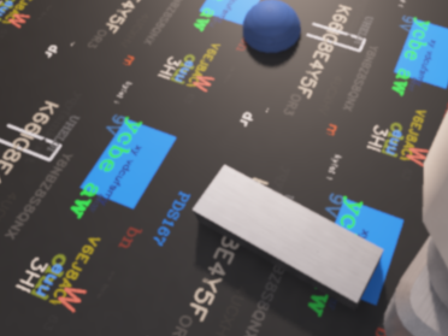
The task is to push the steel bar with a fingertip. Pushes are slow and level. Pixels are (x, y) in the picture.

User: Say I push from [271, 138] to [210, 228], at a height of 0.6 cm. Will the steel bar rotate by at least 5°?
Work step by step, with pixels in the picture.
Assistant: In the picture, it goes mostly down.
The center of mass is at [287, 234].
The push's line passes left of the center of mass.
Pushing down, left of the center of mass, turns it counterclockwise.
Answer: Yes.
